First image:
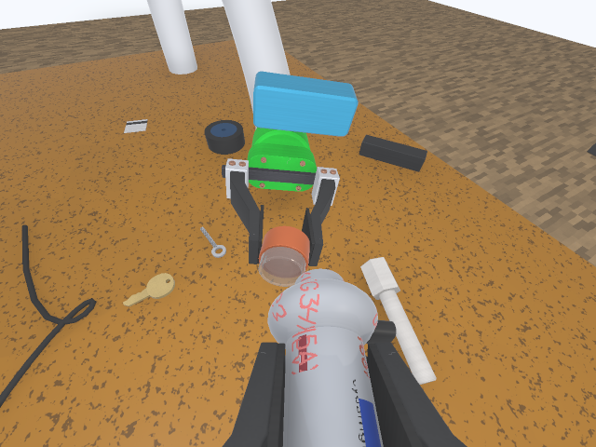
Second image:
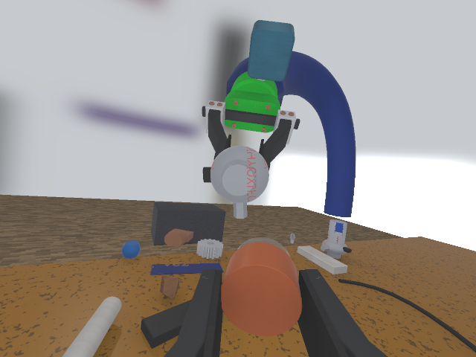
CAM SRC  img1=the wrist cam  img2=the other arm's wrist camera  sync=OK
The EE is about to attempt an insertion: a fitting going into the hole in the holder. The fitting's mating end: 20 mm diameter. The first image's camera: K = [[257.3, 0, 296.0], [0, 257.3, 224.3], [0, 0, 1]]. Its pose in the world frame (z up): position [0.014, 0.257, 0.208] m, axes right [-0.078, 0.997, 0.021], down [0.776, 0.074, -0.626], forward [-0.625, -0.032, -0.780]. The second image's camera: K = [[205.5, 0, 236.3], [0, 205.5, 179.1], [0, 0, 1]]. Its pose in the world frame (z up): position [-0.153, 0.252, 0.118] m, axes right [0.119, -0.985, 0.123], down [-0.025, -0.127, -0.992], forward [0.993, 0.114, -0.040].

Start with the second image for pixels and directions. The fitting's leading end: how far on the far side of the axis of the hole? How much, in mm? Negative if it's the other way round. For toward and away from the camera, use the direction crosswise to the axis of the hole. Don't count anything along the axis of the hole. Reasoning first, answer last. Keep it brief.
The second image: tip at (238, 180), hole at (262, 262)
The first image: tip at (319, 284), hole at (281, 272)
Let g be the gap along the axis, d the offset away from the second image's camera, and s the offset to the right in the second image
s ≈ -24.3 mm
In the second image it looks 43.0 mm out along the axis: 0.55 g - 0.82 d - 0.17 s = 43.0
In the first image it looks 1.7 mm out along the axis: 0.79 g + 0.59 d + 0.16 s = 1.7
Solving: g = 28.3 mm, d = -28.4 mm
=> -28.4

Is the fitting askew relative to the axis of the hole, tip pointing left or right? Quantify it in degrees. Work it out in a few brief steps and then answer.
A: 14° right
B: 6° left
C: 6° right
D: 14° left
Tip at (238, 180)
50 mm back along its center line: (241, 167)
If it were straight, that would be at (247, 168)
The difference has a component of 6.0 px left
At about 1.21 px/mm, that's 6.0 / 1.21 = 5.0 mm
Its tail end leans asin(5.0 / 50) = 6° that way, so its tip points right
=> C
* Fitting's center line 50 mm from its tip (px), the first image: (332, 444)
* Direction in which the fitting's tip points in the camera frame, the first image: [0.00, -0.65, 0.76]
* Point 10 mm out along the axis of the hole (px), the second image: (263, 251)
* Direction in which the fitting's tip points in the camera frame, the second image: [-0.07, 0.22, -0.97]
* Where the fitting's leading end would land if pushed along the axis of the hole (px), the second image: (227, 193)
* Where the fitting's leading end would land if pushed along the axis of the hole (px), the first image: (321, 236)
